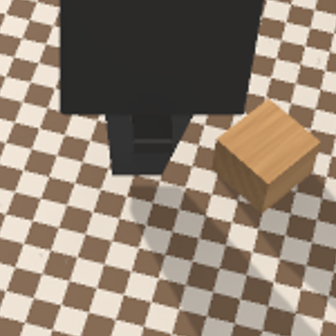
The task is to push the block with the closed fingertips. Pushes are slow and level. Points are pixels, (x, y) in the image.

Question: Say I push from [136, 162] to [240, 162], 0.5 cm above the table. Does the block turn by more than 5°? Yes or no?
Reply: No
